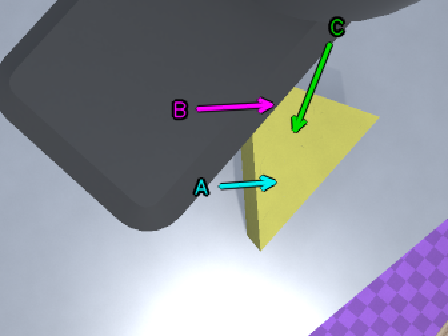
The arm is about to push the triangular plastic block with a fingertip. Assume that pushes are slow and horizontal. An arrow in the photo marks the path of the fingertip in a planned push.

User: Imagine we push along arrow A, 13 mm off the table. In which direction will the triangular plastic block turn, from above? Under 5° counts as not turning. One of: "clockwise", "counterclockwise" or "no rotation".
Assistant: counterclockwise
